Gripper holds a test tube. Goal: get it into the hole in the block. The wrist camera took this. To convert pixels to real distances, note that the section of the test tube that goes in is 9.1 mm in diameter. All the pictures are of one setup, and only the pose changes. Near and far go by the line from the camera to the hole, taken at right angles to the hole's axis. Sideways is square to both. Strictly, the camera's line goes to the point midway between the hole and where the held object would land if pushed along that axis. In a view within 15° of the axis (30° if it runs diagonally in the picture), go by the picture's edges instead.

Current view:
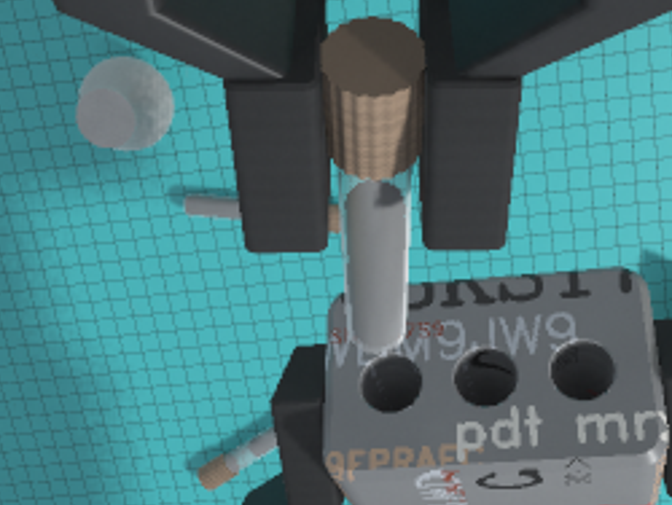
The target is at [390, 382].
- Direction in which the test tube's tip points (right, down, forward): [0.00, 0.52, 0.85]

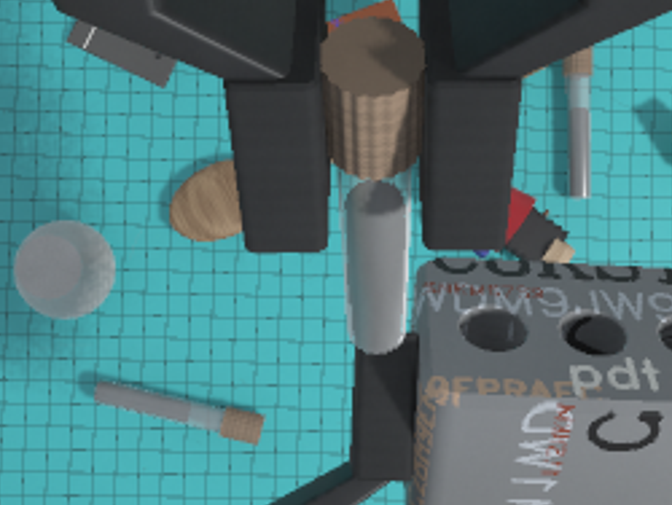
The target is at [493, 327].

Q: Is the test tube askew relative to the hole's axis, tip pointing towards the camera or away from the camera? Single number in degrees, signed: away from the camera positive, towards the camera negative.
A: 22
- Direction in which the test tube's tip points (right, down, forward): [0.00, 0.52, 0.85]

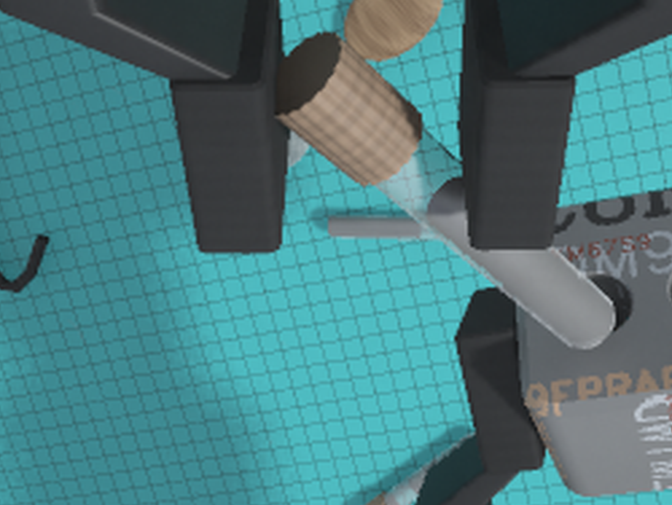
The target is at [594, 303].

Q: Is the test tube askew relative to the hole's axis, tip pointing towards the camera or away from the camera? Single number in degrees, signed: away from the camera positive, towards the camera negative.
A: -7
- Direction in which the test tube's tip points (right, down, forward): [0.62, 0.48, 0.61]

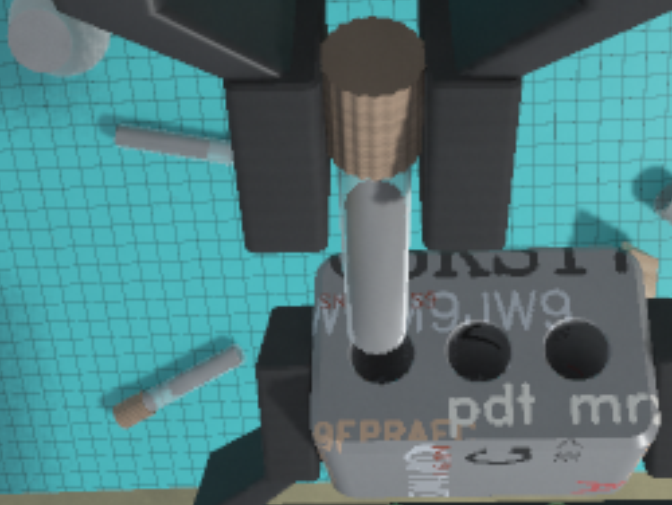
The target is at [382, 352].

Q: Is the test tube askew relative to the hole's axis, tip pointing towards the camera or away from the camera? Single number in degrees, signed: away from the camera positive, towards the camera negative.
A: -5
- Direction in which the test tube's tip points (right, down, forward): [0.00, 0.52, 0.85]
